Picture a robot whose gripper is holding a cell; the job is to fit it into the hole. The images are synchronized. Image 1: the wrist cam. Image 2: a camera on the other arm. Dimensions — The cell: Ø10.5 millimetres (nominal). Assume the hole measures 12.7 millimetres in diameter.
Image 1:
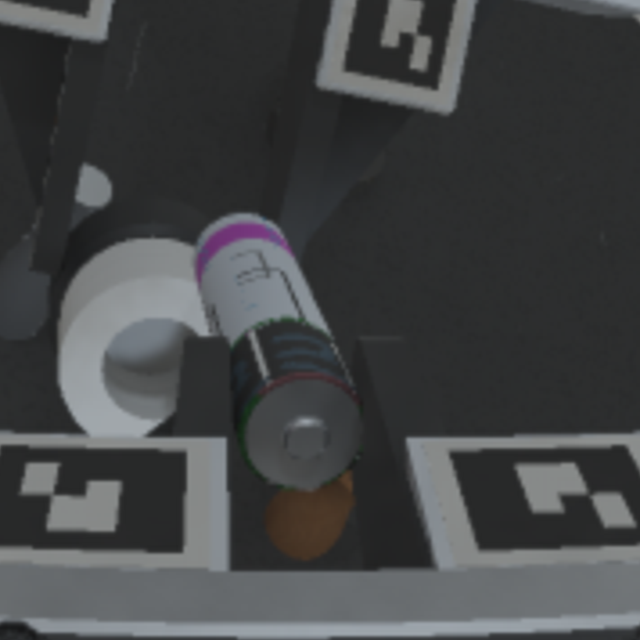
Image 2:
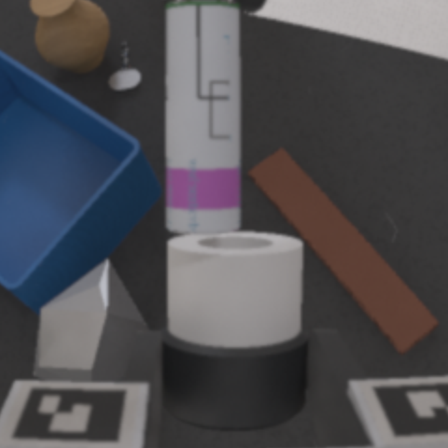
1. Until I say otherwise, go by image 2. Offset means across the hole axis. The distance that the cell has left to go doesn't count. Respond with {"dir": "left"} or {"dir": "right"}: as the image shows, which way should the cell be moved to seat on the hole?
{"dir": "right"}
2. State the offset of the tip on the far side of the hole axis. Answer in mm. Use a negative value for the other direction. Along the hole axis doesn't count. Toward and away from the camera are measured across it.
-16.2
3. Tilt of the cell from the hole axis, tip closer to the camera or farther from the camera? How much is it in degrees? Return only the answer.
closer, 0.5 degrees
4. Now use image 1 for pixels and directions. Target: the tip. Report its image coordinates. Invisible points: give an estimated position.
[240, 259]
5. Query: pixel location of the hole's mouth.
[157, 369]
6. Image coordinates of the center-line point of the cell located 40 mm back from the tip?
[296, 413]
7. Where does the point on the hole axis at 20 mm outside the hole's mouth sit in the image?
[168, 445]
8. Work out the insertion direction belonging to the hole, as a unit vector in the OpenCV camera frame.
[-0.08, -0.18, 0.98]
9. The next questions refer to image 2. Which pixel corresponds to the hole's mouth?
[235, 242]
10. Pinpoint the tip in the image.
[203, 229]
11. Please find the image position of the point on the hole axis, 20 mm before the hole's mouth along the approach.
[235, 121]
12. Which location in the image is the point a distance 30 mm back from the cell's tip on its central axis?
[202, 20]
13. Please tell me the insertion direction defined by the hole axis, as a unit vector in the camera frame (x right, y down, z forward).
[0.00, 0.99, 0.11]
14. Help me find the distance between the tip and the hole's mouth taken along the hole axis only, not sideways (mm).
4.6 mm
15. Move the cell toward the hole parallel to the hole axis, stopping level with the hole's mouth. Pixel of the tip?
[203, 261]
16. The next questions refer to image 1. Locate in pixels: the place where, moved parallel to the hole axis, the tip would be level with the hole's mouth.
[236, 246]
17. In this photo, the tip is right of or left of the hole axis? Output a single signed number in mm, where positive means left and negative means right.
-11.8
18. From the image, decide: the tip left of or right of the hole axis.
right
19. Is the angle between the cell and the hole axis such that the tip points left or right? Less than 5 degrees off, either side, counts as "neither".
neither
